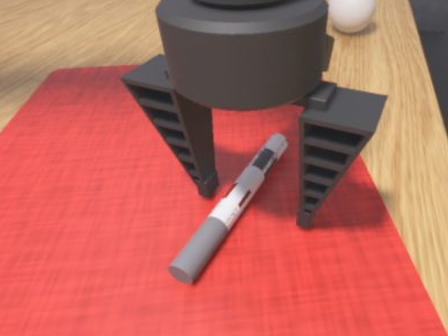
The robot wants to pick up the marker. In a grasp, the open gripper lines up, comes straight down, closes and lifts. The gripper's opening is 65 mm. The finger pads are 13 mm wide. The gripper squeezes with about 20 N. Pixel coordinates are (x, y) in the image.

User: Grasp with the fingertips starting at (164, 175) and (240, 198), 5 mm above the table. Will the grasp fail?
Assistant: Yes
